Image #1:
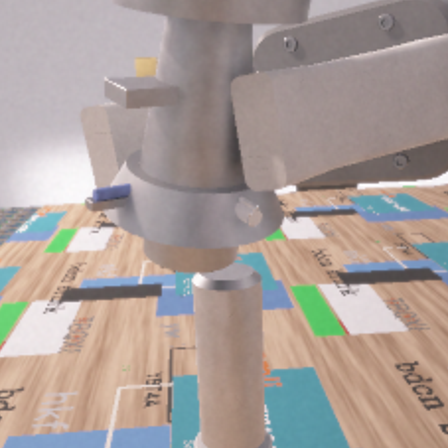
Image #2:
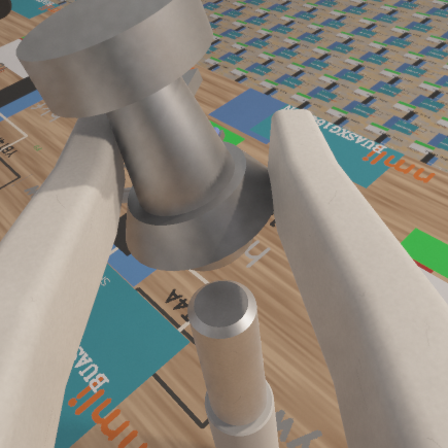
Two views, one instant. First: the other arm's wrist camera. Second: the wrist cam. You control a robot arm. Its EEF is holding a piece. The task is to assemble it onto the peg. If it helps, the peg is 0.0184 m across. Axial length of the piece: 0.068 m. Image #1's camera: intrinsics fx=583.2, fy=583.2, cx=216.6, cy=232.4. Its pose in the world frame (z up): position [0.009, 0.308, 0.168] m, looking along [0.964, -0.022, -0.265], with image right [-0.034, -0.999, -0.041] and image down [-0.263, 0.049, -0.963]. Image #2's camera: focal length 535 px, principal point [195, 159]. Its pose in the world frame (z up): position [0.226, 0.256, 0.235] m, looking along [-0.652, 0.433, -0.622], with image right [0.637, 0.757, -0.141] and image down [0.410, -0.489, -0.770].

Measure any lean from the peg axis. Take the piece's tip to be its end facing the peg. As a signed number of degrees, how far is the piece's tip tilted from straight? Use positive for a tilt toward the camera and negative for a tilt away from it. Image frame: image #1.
-11°
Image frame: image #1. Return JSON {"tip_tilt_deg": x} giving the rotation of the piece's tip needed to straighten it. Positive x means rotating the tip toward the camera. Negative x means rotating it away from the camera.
{"tip_tilt_deg": 11}
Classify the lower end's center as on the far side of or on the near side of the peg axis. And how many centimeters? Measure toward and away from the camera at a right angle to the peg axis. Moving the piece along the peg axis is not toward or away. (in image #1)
near side, 1.07 cm
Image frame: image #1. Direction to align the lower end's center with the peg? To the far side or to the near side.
far side
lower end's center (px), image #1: [190, 249]
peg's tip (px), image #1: [226, 271]
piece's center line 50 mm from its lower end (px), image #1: [208, 33]
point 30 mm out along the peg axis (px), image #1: [222, 157]
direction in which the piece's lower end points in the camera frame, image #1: [-0.09, 0.89, 0.45]
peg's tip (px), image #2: [220, 303]
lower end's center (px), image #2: [214, 239]
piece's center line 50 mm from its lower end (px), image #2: [138, 83]
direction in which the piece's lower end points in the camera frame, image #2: [0.36, 0.77, 0.53]
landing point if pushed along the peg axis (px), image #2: [219, 262]
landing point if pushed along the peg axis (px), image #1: [192, 287]
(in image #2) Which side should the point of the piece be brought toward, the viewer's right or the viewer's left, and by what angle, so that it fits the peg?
The viewer's left, 12°
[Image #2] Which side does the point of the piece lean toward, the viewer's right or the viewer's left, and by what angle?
The viewer's right, 12°
